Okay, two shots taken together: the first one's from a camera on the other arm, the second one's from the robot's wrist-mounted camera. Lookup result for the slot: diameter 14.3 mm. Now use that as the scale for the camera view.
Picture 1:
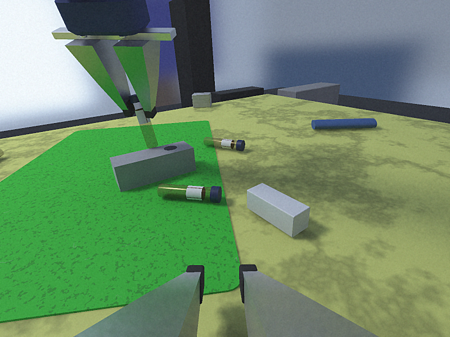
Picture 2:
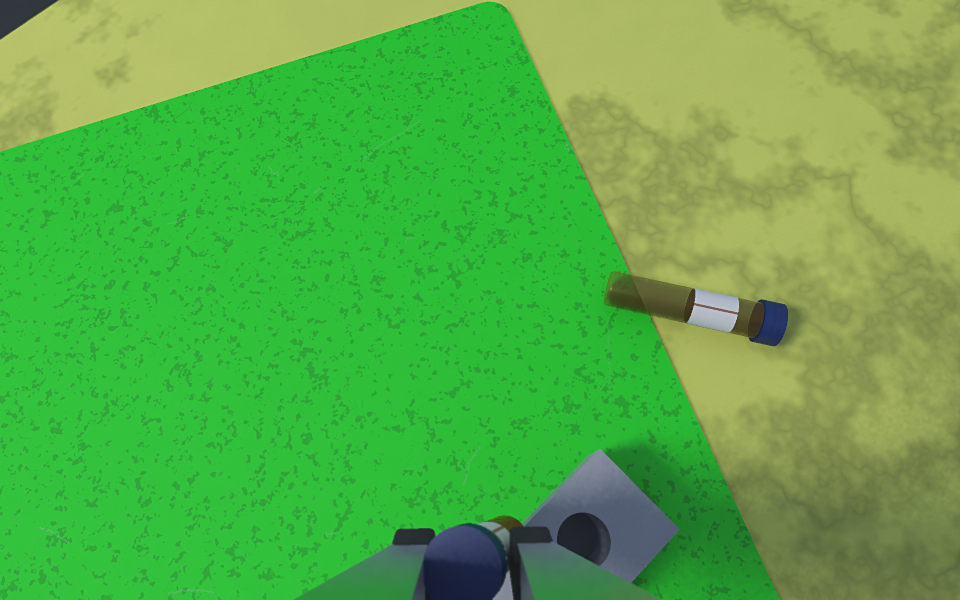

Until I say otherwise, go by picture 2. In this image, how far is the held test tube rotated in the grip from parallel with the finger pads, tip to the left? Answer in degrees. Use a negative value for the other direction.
-11
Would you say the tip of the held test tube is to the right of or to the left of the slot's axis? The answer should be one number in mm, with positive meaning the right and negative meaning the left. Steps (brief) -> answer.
Tip at [505, 538], slot at [583, 540]
Gap along the axis ≈ 0.9 mm
Pushed straight in, it lands at [505, 538]
Its miss has a component of 78.2 px to the left
Scale that way ≈ 3.73 px/mm
Offset = 78.2 / 3.73 = 21.0 mm
=> -21.0
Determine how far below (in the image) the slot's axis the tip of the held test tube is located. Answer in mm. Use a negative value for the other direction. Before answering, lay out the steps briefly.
Tip at [505, 538], slot at [583, 540]
Gap along the axis ≈ 0.9 mm
Pushed straight in, it lands at [505, 538]
Its miss has a component of 1.8 px toward the top of the picture
Scale that way ≈ 4.01 px/mm
Offset = 1.8 / 4.01 = 0.4 mm
=> -0.4
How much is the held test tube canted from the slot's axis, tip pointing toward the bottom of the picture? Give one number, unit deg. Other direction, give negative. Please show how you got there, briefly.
Tip at [505, 538]
50 mm back along its center line: [468, 564]
If it were straight, that would be at [502, 557]
The difference has a component of 7.5 px toward the bottom of the picture
At about 5.81 px/mm, that's 7.5 / 5.81 = 1.3 mm
Its tail end leans asin(1.3 / 50) = 1° that way, so its tip points toward the top of the picture
=> -1
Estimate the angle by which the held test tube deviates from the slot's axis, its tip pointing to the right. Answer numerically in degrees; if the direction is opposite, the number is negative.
7
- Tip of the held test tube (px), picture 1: [152, 146]
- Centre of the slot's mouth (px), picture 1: [170, 147]
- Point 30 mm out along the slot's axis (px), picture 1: [166, 120]
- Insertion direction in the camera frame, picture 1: [0.05, 0.90, 0.43]
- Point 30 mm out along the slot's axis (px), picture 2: [599, 550]
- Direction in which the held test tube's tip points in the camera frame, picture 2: [0.18, 0.29, 0.94]
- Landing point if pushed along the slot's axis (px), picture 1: [153, 147]
